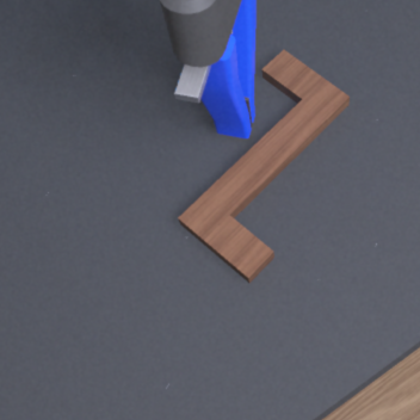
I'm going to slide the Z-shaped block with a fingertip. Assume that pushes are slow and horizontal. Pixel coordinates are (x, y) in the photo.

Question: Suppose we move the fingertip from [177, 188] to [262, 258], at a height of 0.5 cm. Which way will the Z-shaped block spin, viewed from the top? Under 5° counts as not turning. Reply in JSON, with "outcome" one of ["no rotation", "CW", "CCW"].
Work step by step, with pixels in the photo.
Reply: In the photo, it goes mostly right.
The center of mass is at [267, 158].
The push's line passes below the center of mass.
Pushing right, below the center of mass, turns it counterclockwise.
Answer: {"outcome": "CCW"}
